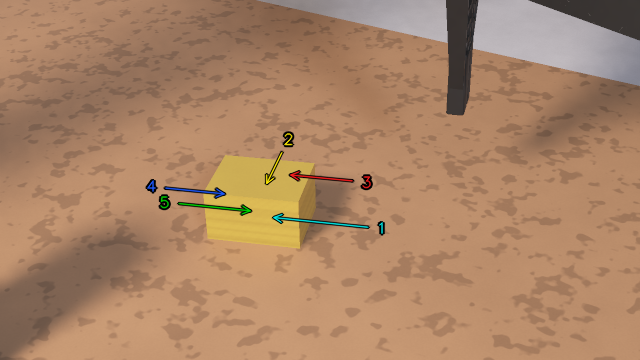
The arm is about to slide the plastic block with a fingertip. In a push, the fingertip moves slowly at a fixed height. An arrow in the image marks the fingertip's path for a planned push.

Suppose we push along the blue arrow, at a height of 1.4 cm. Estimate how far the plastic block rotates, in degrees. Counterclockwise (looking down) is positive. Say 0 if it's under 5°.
0
